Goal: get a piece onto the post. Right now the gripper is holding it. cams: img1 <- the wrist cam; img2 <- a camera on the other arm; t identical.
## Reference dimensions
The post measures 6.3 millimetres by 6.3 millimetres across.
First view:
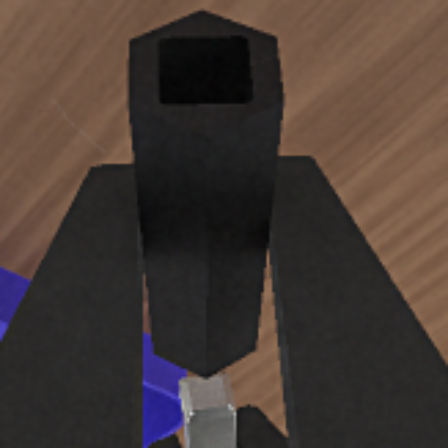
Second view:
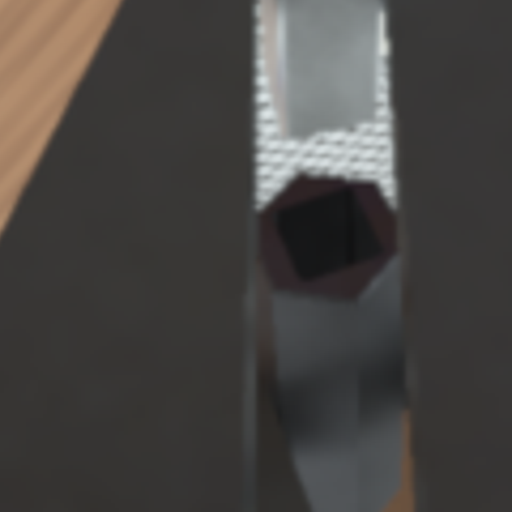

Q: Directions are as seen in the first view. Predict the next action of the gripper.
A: Swing the piece's back end 7° further from the camera, pivoting on its leading end. Turn it 7° anticlockwise, as seen from its back end. Shift the piece 1.4 mm further from the camera. Then slide it straight on.
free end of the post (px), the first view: x=207, y=392
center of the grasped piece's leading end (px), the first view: x=203, y=326
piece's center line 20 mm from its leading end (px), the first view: x=204, y=224
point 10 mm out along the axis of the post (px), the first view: x=204, y=348
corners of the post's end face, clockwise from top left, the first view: x=183, y=377, x=224, y=371, x=231, y=407, x=189, y=414
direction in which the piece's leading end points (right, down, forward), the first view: [-0.01, 0.58, 0.81]
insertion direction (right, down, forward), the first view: [0.02, 0.67, 0.74]
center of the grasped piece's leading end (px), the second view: x=326, y=233
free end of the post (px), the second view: x=320, y=99
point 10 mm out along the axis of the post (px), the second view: x=320, y=174
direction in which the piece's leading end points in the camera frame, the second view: [-0.01, -0.74, -0.68]
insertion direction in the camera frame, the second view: [0.01, -0.65, -0.76]
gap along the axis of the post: 16.5 mm
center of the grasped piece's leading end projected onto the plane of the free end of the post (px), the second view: x=326, y=116
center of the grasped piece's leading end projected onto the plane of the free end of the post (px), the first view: x=208, y=402

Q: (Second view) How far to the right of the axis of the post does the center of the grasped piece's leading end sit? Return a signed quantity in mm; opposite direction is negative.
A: 0.4

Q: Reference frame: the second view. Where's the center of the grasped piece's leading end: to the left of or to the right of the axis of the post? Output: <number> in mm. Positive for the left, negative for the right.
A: -0.4
